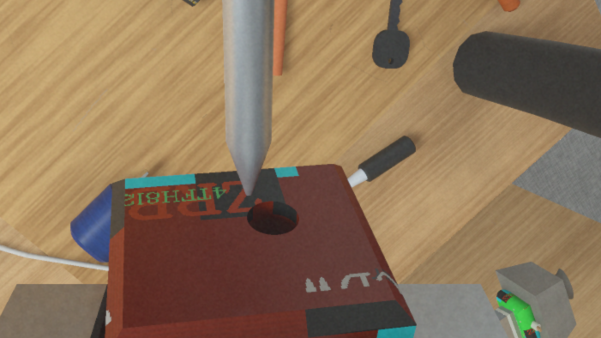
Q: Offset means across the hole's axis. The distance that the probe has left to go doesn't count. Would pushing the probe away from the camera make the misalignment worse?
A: No
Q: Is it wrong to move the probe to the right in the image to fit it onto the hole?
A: No
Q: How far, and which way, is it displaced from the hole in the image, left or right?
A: 3.0 mm left
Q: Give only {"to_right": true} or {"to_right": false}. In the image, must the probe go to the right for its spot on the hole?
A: {"to_right": true}
